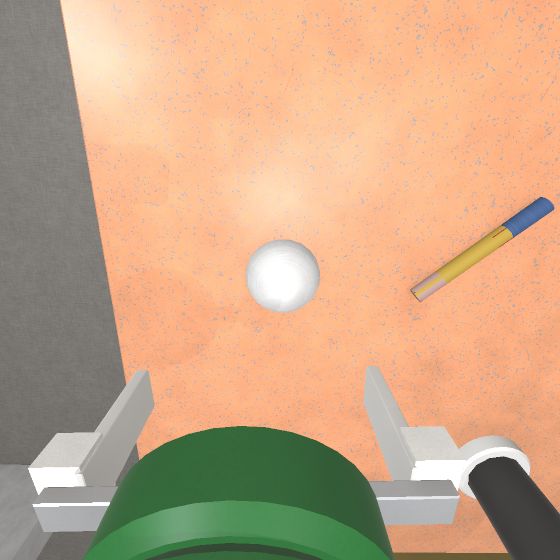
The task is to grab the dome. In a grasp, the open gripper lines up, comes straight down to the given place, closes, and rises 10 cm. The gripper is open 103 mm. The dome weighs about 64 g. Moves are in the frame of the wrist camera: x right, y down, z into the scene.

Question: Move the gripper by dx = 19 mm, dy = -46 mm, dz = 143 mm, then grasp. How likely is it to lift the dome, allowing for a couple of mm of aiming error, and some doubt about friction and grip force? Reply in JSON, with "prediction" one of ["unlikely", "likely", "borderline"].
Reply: {"prediction": "borderline"}

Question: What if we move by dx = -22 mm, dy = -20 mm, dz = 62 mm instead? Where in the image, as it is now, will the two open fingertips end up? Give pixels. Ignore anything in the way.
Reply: (156, 326) and (307, 324)

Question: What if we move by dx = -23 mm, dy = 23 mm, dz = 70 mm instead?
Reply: (160, 386) and (306, 384)
